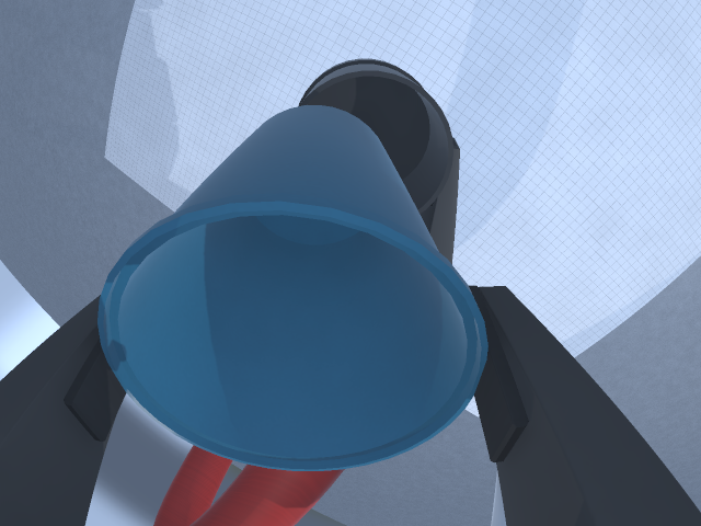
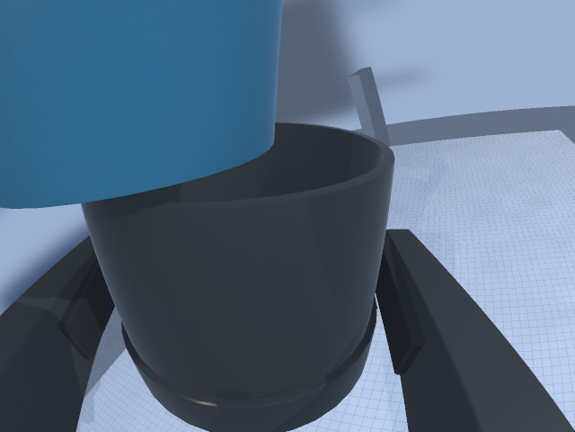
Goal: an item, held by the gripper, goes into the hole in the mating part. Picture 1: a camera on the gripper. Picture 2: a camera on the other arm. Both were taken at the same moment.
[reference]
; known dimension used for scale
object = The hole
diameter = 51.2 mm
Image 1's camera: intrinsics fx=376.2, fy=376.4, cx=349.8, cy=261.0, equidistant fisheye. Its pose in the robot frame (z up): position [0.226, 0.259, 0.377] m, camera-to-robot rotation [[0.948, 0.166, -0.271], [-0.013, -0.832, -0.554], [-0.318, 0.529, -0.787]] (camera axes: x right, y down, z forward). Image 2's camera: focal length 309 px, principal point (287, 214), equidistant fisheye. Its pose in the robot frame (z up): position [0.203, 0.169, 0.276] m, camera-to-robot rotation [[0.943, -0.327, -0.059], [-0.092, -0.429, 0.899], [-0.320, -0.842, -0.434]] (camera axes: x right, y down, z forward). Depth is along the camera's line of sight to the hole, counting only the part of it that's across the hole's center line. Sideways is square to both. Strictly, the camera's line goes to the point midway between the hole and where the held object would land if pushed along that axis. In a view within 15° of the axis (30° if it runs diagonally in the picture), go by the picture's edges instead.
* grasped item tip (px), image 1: (314, 180)
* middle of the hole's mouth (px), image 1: (369, 155)
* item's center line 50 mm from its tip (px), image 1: (300, 270)
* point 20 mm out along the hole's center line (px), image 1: (372, 178)
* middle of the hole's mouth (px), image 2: (233, 144)
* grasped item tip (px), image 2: (121, 145)
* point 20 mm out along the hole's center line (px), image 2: (229, 30)
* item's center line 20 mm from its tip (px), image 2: (115, 21)
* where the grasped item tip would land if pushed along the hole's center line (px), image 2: (124, 163)
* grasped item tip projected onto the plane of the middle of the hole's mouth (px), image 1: (314, 177)
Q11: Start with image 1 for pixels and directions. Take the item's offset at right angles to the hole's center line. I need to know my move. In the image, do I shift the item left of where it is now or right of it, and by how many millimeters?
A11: Right of it, 16.9 mm
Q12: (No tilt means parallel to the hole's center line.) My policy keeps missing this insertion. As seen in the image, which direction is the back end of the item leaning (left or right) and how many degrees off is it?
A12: Right, 2 degrees
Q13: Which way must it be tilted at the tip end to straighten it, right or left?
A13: right
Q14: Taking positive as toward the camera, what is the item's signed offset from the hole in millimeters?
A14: -8.8 mm
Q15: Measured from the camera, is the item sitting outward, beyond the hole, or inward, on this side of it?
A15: Outward
